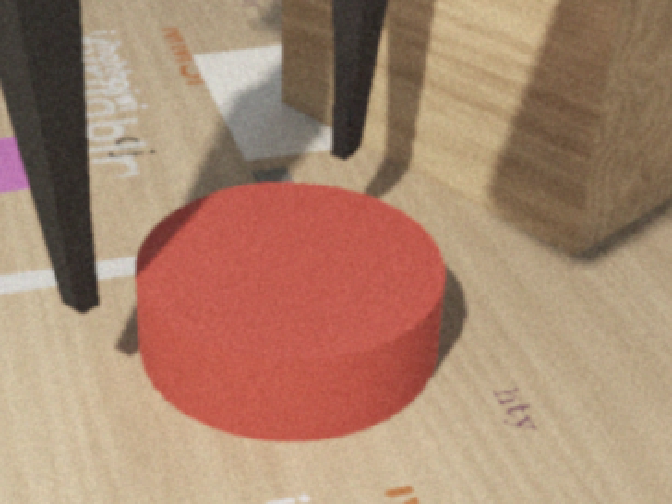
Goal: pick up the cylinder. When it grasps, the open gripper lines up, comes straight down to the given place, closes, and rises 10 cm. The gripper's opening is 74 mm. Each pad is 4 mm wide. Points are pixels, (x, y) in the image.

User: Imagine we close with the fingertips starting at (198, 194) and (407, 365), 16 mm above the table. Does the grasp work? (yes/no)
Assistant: yes
